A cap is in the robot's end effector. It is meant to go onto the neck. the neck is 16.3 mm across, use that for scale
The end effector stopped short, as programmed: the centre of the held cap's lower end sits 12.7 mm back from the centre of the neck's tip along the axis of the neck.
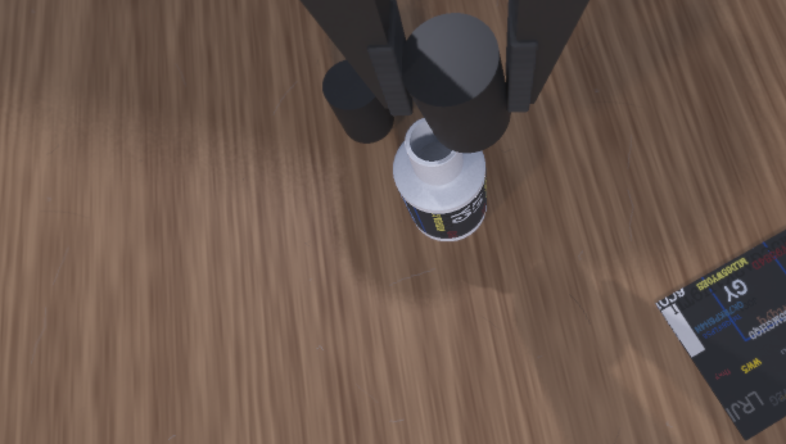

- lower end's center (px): (470, 114)
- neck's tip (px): (432, 140)
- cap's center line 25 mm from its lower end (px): (448, 60)
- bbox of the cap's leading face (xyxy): [430, 77, 510, 153]
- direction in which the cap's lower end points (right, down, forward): [0.17, 0.17, 0.97]
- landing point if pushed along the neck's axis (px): (472, 138)
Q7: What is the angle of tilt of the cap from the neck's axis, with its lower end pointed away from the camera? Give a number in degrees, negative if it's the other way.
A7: 3.5
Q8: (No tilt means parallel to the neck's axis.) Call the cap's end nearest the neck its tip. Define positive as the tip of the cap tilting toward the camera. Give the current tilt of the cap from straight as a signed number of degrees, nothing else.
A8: -3.5
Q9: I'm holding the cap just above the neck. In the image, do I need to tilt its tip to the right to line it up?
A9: No
